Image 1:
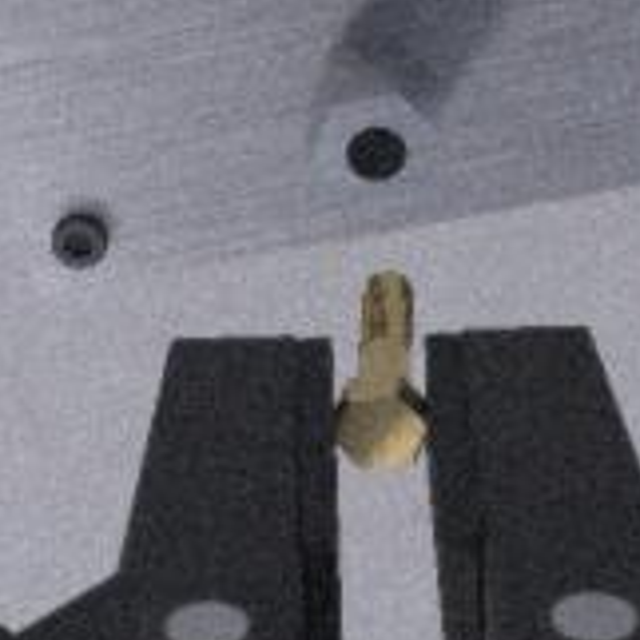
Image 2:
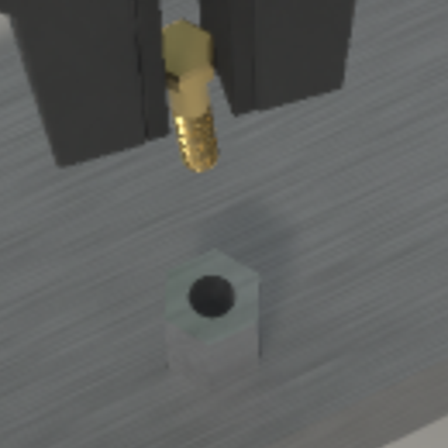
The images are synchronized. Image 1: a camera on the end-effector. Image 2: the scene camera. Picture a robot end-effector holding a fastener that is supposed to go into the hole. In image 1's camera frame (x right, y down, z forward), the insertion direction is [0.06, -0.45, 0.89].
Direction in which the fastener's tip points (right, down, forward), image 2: [0.05, 0.39, 0.92]
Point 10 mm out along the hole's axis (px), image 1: (380, 203)
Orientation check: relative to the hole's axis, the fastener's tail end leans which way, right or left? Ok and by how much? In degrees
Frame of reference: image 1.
3° left
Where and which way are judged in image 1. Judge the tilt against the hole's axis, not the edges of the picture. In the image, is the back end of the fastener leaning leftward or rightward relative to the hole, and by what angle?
Leftward, 3°
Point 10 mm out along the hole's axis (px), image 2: (210, 256)
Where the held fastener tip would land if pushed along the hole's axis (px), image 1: (376, 134)
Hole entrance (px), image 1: (376, 154)
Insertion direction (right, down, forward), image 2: [-0.01, 0.39, 0.92]
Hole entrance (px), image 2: (212, 296)
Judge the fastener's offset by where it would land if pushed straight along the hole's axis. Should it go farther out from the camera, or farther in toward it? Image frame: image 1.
Farther out from the camera, 1.8 mm.
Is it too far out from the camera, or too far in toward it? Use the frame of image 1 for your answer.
Too far in toward the camera, 1.8 mm.
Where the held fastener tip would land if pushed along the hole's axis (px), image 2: (207, 282)
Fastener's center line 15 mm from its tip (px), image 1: (382, 387)
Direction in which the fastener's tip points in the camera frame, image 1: [0.12, -0.44, 0.89]
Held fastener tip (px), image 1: (387, 292)
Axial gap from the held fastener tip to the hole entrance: 2.93 cm
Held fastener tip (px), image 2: (200, 156)
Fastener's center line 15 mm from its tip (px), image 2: (186, 81)
